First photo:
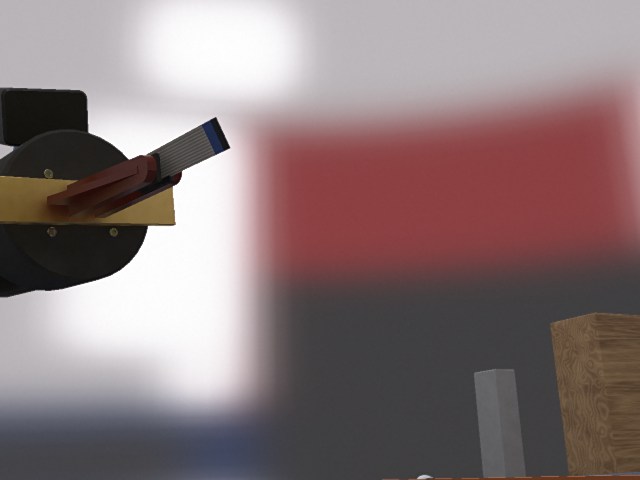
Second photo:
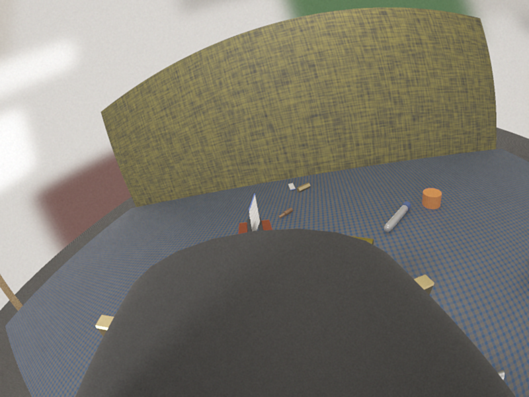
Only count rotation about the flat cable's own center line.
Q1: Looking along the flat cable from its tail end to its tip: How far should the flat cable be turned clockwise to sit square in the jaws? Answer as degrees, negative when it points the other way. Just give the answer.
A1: -24
